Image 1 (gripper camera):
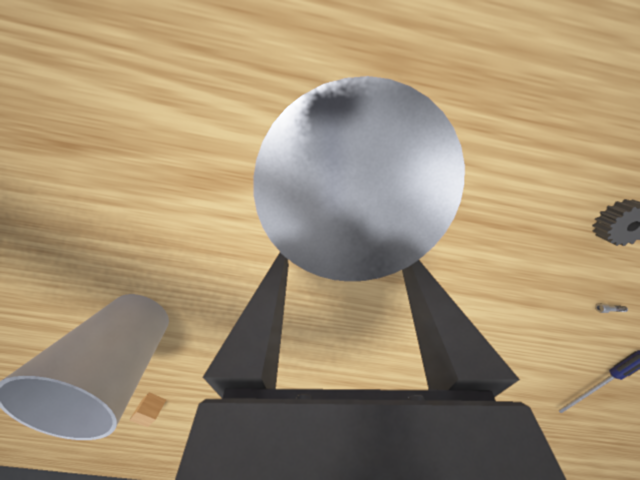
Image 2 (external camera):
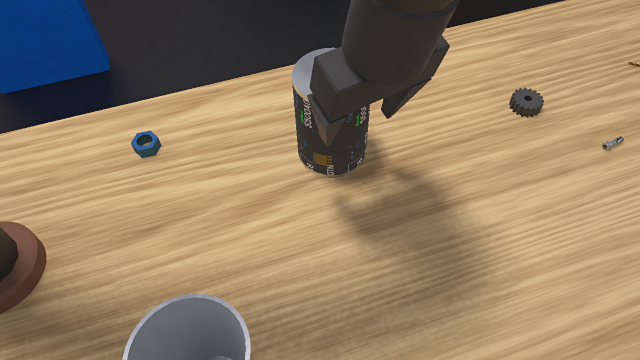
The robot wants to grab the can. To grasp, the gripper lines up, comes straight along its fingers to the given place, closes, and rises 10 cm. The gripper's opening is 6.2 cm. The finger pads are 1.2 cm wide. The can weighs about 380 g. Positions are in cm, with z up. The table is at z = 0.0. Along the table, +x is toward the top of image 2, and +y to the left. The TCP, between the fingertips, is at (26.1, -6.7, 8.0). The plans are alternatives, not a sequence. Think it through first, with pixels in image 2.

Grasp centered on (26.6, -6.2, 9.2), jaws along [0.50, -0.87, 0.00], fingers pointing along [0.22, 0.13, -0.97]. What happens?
Open fingertips: (321, 126) and (379, 101)
Their height above the table: 9.2 cm
Way in: clear.
The fingers overlap it by 1.7 cm from their tips.
They meet a corner or a slope.
That's too steep for friction to hold.
Answer: It slips out as the fingers close.

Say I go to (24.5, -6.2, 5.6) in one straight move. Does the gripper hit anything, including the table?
Path of the gripper's tip: (355, 127) to (350, 157)
Height above the table: 8.0 cm to 5.6 cm
Nothing is in the way.
Answer: No
